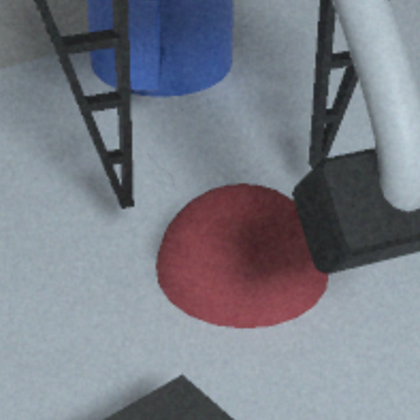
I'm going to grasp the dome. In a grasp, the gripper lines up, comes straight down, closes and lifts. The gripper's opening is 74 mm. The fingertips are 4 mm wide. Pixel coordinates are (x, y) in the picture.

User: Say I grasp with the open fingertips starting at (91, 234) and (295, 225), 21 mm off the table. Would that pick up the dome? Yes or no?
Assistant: No
